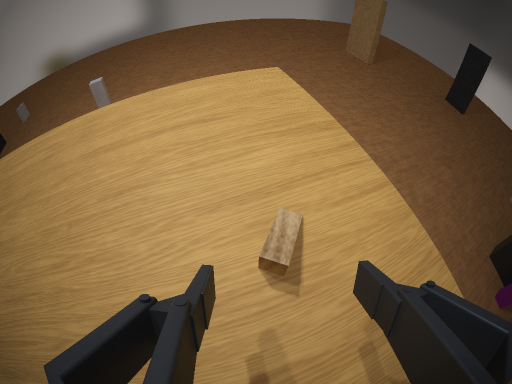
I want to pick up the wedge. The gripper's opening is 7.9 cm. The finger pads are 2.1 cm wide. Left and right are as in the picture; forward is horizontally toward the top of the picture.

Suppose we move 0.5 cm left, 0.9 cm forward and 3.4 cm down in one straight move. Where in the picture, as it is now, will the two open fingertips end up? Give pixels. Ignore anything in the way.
(216, 280) and (328, 278)

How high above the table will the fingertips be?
3.2 cm

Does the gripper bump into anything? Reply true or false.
false

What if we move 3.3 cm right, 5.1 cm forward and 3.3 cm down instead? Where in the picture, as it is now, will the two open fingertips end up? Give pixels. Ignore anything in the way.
(270, 228) and (364, 226)

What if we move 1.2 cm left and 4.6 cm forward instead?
(202, 209) and (325, 210)

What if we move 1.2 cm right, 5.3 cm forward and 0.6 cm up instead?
(239, 196) and (358, 196)

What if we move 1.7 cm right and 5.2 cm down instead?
(247, 299) and (348, 293)
